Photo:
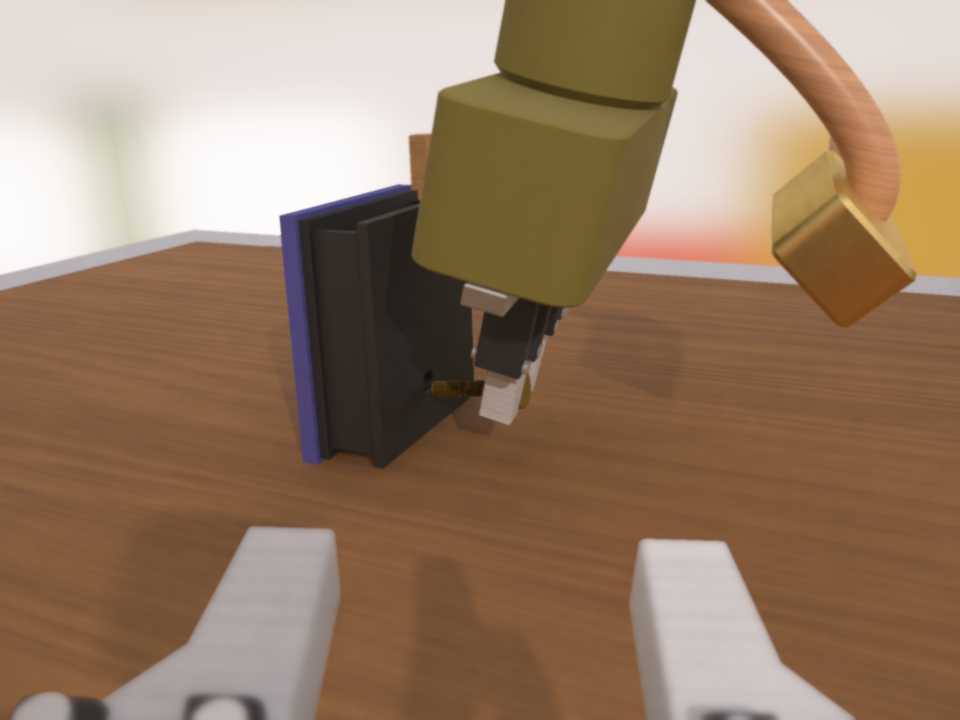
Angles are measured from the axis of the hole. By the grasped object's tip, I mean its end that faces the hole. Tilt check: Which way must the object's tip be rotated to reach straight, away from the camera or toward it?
The tip must be rotated 2.5° toward the camera.
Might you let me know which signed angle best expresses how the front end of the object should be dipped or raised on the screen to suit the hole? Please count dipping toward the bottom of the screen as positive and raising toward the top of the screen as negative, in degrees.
-6.8°
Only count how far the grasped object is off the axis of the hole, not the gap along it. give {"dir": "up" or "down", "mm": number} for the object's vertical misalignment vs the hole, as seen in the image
{"dir": "down", "mm": 2.3}
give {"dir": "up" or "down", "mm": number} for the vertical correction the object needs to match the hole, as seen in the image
{"dir": "up", "mm": 2.3}
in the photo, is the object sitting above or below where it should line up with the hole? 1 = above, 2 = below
2
